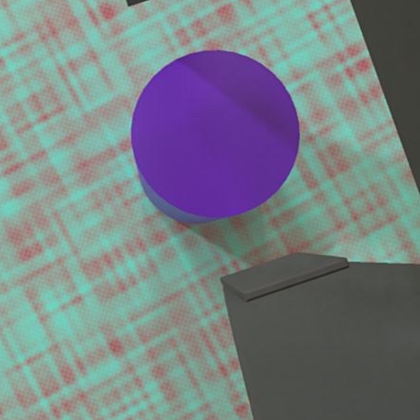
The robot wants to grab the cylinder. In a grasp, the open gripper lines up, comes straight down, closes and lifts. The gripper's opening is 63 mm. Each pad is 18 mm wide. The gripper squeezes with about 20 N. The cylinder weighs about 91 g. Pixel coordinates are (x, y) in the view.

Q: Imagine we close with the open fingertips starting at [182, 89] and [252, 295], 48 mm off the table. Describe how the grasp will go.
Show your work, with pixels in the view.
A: Way in: a finger hits the cylinder at [217, 52].
Answer: A finger hits the cylinder on the way in.
